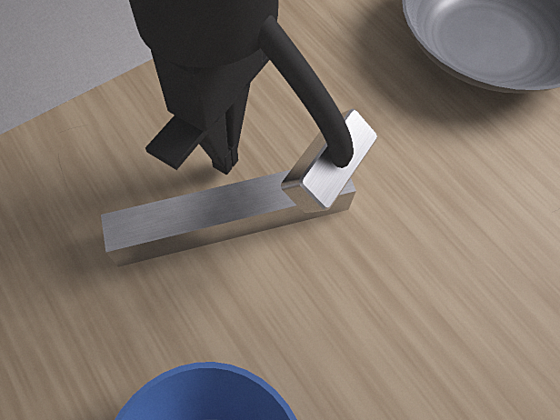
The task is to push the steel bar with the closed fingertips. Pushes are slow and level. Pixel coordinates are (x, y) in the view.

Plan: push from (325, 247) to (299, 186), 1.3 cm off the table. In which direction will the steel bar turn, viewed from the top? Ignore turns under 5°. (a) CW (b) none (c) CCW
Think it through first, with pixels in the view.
In the view, it goes mostly up.
The center of mass is at (230, 212).
The push's line passes right of the center of mass.
Pushing up, right of the center of mass, turns it counterclockwise.
Answer: c
